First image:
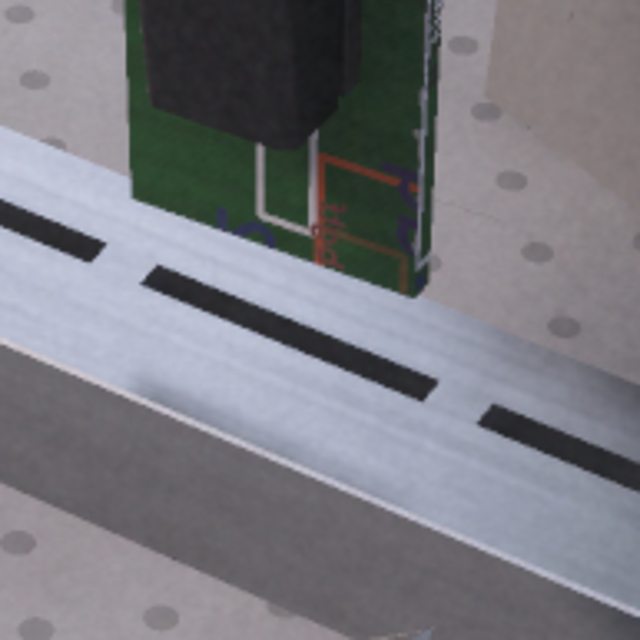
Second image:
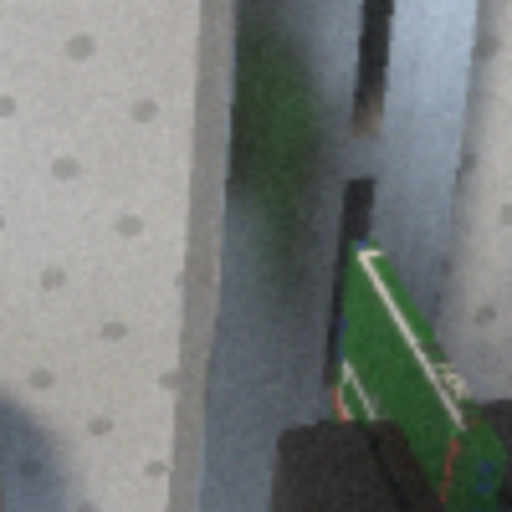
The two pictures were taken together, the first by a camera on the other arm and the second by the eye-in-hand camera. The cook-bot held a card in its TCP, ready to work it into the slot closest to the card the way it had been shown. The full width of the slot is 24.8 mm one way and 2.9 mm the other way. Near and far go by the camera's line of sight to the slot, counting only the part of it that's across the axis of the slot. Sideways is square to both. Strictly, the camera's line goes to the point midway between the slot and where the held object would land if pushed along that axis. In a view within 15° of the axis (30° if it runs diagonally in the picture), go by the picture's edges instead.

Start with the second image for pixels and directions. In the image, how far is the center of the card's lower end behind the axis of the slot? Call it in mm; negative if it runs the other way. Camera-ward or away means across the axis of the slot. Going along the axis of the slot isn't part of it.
-1.1
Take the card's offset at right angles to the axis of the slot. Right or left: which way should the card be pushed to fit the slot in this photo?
It should be pushed to the right.
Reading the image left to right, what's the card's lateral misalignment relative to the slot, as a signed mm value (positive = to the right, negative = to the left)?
-2.5 mm
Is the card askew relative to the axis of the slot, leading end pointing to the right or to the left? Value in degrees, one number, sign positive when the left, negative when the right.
2
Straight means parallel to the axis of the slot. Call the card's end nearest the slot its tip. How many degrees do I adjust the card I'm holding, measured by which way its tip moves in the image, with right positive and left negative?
2°
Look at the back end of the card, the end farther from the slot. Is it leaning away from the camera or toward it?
Toward it
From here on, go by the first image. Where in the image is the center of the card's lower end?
[277, 242]
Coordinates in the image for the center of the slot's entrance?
[287, 332]
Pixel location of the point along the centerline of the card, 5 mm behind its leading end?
[278, 184]
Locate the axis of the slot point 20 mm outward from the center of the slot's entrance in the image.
[305, 108]
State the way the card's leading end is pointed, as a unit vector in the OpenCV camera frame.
[0.04, 0.62, 0.78]
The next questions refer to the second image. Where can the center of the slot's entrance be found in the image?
[348, 286]
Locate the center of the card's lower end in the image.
[348, 352]
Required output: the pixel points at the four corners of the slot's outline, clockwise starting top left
[345, 179], [376, 176], [350, 383], [321, 386]
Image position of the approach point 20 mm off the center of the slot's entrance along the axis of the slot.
[410, 416]
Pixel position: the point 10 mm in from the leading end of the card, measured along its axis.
[380, 415]
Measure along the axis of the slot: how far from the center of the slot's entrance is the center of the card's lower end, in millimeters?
10.1 mm
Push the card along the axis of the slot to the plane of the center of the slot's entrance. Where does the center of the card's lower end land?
[320, 289]
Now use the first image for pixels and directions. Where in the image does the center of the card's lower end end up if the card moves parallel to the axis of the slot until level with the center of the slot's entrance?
[269, 351]
